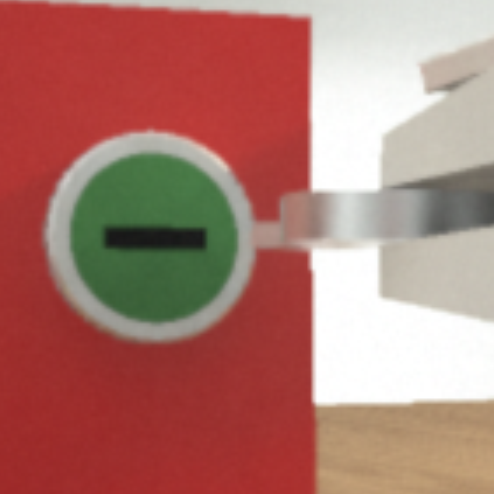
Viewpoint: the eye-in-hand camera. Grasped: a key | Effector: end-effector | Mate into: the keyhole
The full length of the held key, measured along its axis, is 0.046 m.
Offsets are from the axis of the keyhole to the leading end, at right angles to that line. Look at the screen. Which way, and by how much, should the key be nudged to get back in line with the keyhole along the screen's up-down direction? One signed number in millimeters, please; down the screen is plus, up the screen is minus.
-0.7 mm

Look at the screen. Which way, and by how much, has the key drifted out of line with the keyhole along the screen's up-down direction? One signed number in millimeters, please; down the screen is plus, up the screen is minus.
+0.7 mm

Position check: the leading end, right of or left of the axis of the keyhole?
right

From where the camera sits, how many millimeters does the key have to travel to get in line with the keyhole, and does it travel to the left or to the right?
7.7 mm, to the left

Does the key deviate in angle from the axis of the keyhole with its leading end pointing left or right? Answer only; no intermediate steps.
left

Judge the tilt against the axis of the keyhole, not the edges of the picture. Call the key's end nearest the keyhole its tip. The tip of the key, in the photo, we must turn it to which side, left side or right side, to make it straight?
right

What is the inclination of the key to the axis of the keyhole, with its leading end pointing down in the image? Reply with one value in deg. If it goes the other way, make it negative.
-1.6

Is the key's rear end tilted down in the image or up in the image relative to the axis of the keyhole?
down

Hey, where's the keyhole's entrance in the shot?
(155, 238)

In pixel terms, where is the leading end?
(285, 238)

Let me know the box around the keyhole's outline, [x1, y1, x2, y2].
[102, 225, 206, 250]

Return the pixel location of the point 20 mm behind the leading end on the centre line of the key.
(366, 232)

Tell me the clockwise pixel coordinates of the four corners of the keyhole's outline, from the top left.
(102, 225), (206, 227), (206, 250), (103, 249)

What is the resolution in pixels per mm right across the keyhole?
11.3

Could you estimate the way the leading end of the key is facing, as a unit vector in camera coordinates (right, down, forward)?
[-0.36, -0.12, 0.92]

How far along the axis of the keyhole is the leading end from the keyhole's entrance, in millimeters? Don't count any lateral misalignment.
Hard to tell when looking along the axis: about 1 to 18 mm. A look from the side would help.

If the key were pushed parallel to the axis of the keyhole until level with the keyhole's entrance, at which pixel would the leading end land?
(241, 247)
